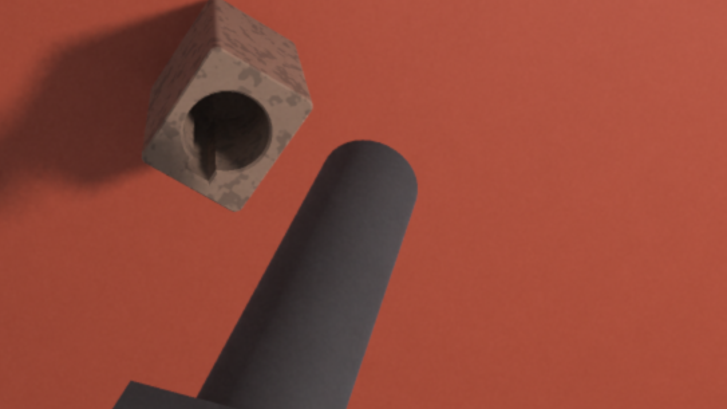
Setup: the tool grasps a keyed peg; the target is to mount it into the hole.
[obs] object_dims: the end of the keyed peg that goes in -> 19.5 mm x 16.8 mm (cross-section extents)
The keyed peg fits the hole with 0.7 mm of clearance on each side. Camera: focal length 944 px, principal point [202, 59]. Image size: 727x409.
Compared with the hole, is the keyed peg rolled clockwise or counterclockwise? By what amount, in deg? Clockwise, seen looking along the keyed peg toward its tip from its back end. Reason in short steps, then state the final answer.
Across its tip, its midline runs from [325, 174] to [414, 190]
Matched to the hole, that would run from [333, 155] to [405, 209]
So it's rolled about 32° counterclockwise
So: 32 degrees counterclockwise
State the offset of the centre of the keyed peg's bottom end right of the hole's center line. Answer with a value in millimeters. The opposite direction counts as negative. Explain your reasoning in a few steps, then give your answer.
Tip at [369, 182], hole at [226, 132]
Gap along the axis ≈ 33.9 mm
Pushed straight in, it lands at [341, 107]
Its miss has a component of 118.2 px right
Scale that way ≈ 4.82 px/mm
Offset = 118.2 / 4.82 = 24.5 mm
So: 24.5
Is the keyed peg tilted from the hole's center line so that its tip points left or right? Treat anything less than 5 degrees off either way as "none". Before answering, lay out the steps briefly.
Tip at [369, 182]
50 mm back along its center line: [287, 368]
If it were straight, that would be at [437, 367]
The difference has a component of 145.8 px left
At about 8.02 px/mm, that's 145.8 / 8.02 = 18.2 mm
Its back end leans asin(18.2 / 50) = 21° that way, so its tip points right
So: right
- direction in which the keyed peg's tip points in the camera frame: [0.36, -0.36, 0.86]
